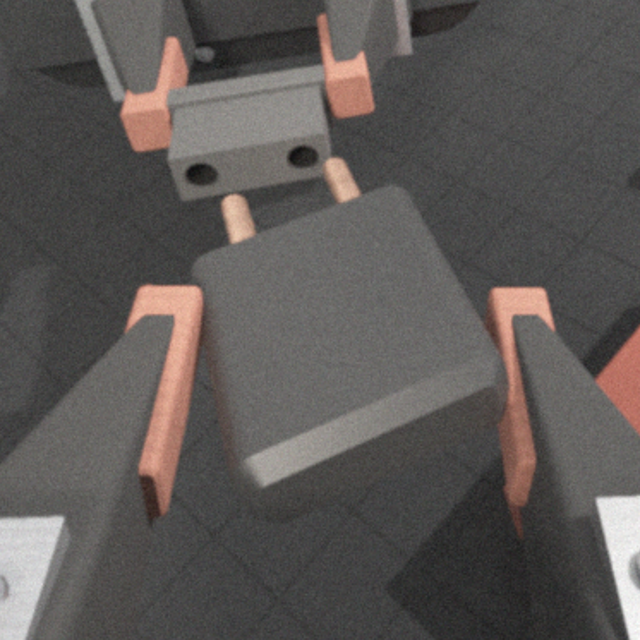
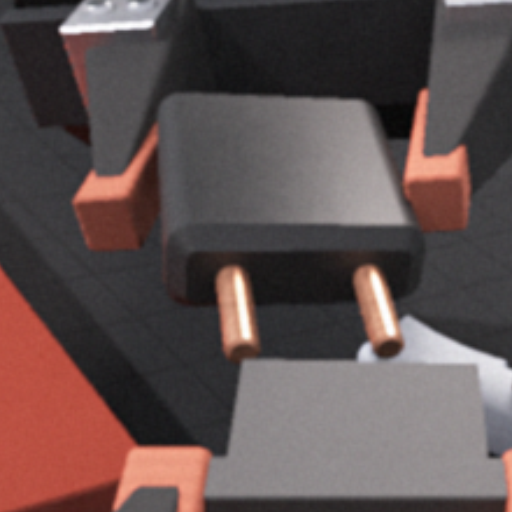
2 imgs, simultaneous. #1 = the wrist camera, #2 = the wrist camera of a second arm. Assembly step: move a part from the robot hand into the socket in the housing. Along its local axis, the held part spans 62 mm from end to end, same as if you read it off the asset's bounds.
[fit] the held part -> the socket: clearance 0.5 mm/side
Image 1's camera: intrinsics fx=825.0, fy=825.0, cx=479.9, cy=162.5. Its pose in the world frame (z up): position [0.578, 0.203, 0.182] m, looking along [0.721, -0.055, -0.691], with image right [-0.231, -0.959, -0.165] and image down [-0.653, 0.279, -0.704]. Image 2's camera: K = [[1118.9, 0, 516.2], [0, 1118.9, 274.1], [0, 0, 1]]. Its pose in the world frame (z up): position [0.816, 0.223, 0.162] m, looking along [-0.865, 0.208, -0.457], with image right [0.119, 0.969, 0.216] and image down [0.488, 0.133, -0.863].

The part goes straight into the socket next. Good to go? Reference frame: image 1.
No. Tilt the part's rear end 10 degrees to the left and 2 degrees further from the camera, pivoting on its tip. Roll it 5 degrees clockwise, as seen from its rear end. Move the part 5.6 mm to the left and 1.3 mm further from the camera. Then guide it straight in.
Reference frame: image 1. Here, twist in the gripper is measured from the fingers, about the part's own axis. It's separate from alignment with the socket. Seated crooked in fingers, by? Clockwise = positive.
-15°
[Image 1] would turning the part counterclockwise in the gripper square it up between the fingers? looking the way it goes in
no
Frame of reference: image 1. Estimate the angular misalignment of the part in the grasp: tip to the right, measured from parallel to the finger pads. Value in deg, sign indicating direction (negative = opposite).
-16
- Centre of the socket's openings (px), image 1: (252, 167)
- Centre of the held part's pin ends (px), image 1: (284, 184)
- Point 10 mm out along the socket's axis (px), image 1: (252, 199)
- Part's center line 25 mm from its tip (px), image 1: (316, 271)
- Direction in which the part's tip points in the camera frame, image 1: [-0.39, -0.53, 0.75]
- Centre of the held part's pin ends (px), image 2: (317, 351)
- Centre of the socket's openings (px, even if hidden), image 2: (361, 391)
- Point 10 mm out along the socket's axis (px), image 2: (362, 341)
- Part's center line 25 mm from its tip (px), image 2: (294, 244)
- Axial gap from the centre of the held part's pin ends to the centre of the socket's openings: 7.6 mm
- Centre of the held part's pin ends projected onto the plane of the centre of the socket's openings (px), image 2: (314, 389)
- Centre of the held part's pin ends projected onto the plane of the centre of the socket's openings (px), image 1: (283, 161)
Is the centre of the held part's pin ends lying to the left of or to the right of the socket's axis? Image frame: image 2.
Left
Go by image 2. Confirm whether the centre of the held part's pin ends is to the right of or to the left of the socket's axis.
Left
